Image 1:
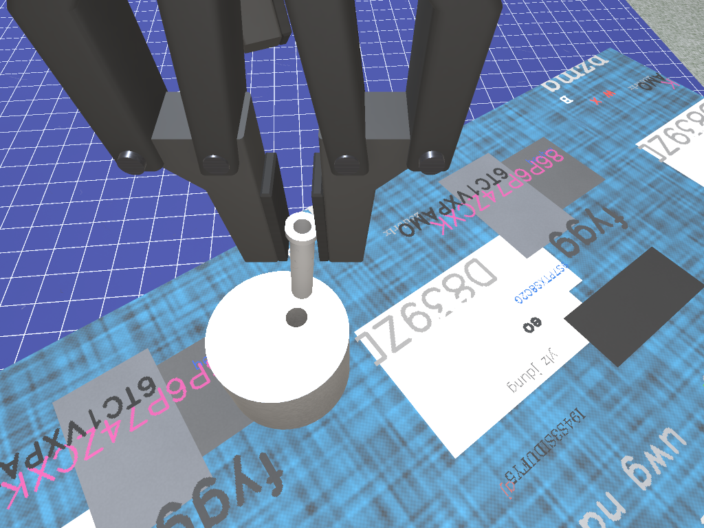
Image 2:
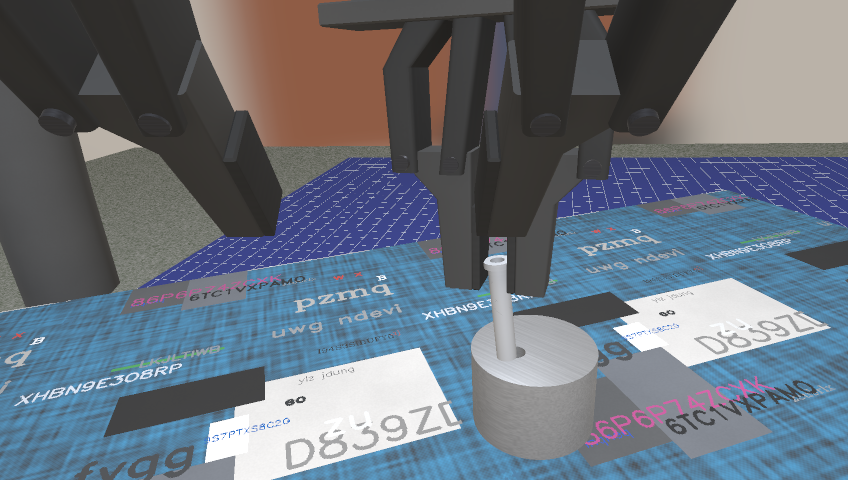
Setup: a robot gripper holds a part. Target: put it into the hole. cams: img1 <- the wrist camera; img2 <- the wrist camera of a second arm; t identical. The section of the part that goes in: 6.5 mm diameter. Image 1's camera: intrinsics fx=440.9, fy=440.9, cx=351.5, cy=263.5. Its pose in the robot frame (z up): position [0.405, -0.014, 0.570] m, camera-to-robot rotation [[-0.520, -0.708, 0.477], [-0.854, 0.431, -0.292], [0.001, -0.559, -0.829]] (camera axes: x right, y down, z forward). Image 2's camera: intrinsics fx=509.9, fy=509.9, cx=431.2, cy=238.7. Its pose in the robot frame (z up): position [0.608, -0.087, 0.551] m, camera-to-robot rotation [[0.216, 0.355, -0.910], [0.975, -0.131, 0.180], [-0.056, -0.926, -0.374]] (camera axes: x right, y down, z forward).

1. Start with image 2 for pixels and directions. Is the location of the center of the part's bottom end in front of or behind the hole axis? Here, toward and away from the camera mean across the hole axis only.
in front
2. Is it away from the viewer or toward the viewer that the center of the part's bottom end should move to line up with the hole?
away
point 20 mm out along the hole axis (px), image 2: (515, 301)
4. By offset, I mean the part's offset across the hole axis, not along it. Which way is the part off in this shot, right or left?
It's off to the left.
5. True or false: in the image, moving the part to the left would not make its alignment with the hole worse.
False
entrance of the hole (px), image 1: (296, 317)
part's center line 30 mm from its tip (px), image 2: (498, 271)
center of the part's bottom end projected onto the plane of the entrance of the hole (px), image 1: (303, 295)
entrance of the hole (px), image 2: (515, 352)
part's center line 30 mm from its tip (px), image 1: (302, 235)
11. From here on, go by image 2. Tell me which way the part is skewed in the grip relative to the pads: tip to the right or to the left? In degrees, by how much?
right, 6°
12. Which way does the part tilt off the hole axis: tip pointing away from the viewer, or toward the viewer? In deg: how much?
toward, 4°
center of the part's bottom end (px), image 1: (302, 289)
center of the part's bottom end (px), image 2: (506, 356)
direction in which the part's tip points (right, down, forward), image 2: [0.13, 0.95, 0.30]
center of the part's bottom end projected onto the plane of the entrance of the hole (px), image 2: (506, 364)
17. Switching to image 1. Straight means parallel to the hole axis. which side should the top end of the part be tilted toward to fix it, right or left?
left
